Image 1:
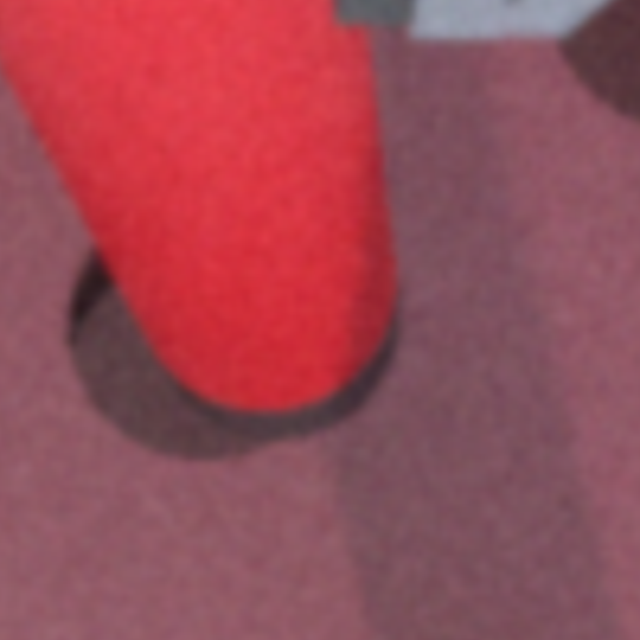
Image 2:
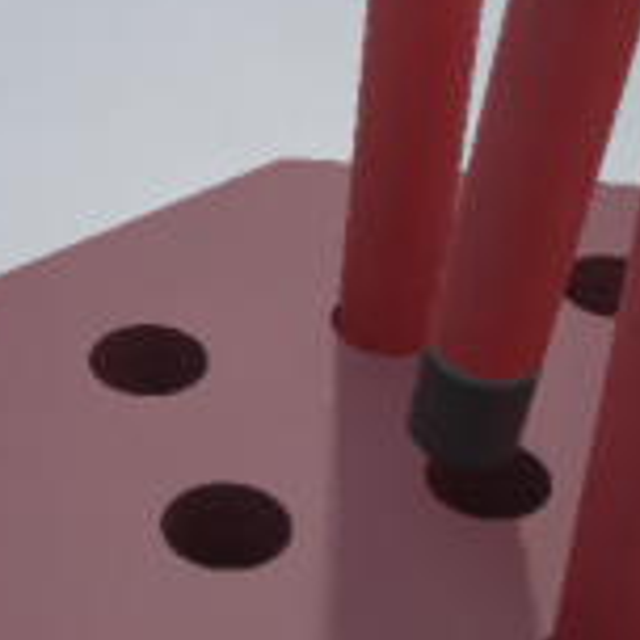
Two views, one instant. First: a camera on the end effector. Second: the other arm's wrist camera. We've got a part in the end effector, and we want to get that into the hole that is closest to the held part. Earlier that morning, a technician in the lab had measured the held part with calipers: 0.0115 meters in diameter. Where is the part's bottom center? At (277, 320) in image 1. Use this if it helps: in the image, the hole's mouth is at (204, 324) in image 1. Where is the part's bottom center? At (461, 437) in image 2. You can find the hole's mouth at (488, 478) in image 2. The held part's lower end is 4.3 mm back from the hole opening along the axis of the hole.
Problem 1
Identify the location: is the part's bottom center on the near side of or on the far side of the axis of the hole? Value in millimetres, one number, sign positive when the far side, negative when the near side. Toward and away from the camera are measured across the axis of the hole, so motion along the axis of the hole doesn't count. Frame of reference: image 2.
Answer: +0.6
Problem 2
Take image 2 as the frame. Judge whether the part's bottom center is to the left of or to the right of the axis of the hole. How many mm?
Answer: 3.3 mm left
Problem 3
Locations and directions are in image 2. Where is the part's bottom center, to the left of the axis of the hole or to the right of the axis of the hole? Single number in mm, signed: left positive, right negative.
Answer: +3.3
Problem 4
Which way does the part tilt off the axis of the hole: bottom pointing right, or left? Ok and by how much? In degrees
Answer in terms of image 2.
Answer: 5 degrees left
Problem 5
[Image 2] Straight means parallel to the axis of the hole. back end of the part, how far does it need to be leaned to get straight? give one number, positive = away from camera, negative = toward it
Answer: +3°
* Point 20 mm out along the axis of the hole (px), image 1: (217, 280)
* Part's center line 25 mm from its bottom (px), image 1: (250, 234)
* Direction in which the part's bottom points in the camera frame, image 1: [0.09, 0.09, 0.99]
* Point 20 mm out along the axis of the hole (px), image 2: (514, 317)
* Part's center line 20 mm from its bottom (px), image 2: (502, 281)
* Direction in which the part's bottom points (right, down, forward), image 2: [-0.11, 0.73, 0.68]
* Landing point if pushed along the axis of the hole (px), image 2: (456, 469)
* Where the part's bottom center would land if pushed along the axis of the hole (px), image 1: (273, 329)
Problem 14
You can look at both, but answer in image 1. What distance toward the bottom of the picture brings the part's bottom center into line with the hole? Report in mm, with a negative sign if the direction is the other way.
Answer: -0.2
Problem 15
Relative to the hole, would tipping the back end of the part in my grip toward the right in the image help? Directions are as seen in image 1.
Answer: Yes
